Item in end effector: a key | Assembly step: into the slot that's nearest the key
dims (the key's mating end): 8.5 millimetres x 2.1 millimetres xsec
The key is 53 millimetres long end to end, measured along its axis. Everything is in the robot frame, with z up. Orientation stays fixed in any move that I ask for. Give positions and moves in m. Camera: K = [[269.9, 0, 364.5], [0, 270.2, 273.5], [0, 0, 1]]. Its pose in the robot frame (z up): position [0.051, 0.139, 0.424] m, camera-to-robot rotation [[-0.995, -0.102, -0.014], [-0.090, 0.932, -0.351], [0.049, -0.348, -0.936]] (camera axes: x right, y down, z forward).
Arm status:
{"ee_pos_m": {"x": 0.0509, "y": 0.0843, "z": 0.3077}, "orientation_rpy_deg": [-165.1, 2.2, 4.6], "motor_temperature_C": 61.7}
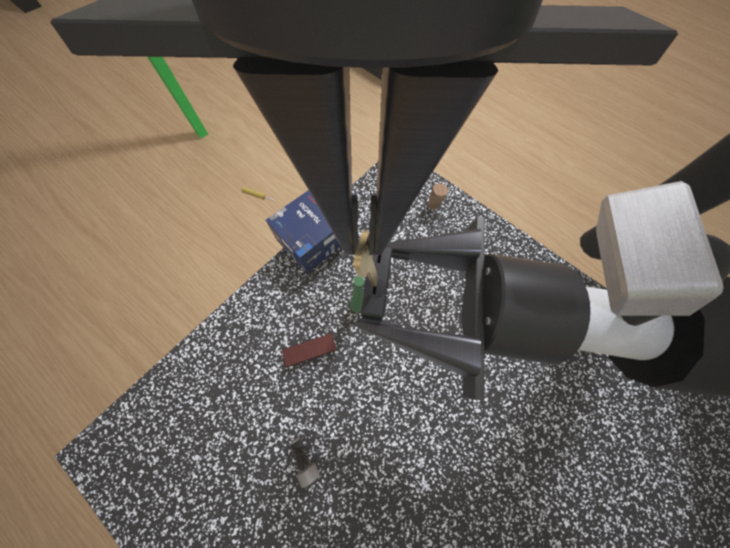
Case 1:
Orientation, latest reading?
[-165.1, 2.2, 4.6]

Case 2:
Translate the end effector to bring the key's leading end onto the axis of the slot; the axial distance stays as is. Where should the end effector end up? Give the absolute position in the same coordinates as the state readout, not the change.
{"x": 0.0509, "y": 0.0844, "z": 0.3077}

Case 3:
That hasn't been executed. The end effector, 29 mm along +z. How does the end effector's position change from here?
{"x": 0.0000, "y": 0.0000, "z": 0.0290}
